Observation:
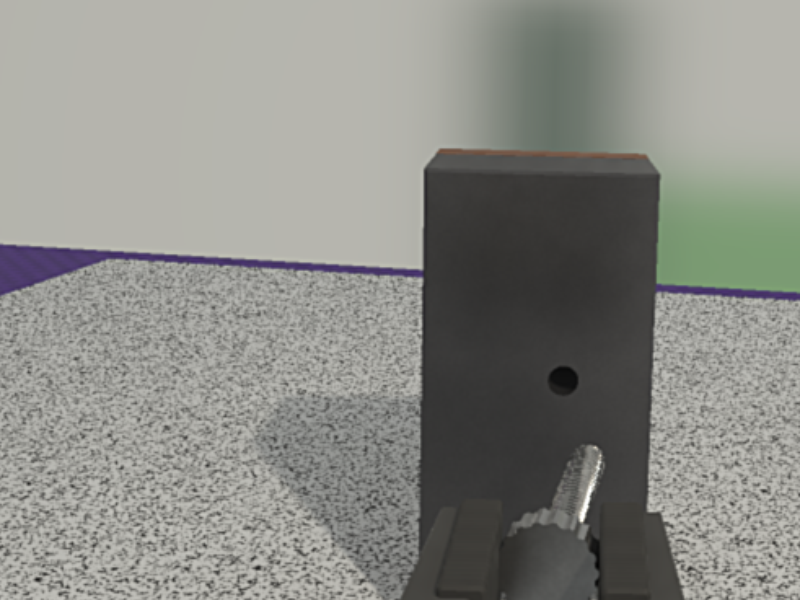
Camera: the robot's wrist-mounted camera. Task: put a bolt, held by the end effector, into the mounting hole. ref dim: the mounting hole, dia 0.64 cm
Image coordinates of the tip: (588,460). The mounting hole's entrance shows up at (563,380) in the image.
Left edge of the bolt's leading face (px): (571,461)
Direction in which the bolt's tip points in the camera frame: [0.10, -0.14, 0.99]
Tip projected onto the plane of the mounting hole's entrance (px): (580,383)
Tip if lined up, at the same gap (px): (567,457)
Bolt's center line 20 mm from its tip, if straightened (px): (592,508)
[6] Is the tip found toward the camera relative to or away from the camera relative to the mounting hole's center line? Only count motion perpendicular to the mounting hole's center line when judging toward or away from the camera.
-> Away
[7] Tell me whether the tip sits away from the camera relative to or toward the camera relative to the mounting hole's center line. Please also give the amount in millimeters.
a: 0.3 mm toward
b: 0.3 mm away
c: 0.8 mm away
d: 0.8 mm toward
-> c
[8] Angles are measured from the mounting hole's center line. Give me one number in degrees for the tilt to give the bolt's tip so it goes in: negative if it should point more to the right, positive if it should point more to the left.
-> +10°
